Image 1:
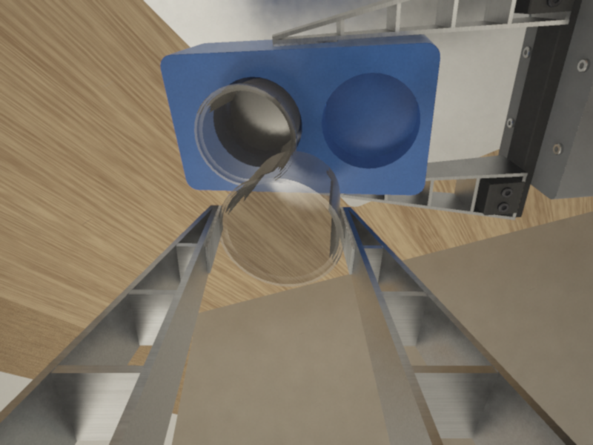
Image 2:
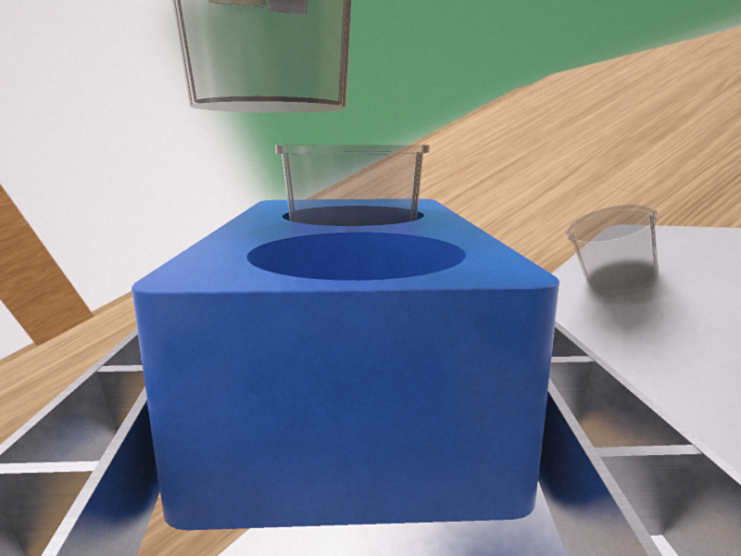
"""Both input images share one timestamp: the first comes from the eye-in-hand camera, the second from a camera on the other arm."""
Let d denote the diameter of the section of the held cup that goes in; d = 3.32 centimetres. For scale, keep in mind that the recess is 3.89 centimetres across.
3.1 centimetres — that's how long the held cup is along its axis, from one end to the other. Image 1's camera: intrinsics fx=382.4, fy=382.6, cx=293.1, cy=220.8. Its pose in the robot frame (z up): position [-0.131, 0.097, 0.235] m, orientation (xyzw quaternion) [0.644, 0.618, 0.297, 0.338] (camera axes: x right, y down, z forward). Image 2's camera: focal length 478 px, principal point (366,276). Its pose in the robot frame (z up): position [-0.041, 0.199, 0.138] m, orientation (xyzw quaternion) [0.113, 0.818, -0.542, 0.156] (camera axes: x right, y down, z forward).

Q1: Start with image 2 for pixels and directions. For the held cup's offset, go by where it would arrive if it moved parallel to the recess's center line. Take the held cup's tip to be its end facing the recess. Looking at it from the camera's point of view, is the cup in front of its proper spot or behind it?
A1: behind
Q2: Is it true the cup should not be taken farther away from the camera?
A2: Yes
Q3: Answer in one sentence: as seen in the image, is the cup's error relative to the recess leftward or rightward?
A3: Its error is leftward.
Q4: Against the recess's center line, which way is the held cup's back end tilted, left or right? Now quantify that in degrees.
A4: 0°
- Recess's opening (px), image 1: (369,123)
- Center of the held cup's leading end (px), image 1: (296,192)
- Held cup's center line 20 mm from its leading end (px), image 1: (285,219)
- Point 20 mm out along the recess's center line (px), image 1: (369,140)
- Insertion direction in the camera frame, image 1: [0.18, -0.52, 0.84]
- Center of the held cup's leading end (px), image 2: (270,107)
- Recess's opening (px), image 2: (356,251)
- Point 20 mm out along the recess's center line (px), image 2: (355,136)
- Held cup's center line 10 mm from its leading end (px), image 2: (267,58)
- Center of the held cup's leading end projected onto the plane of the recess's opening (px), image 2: (276,227)
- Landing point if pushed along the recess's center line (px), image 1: (306,165)
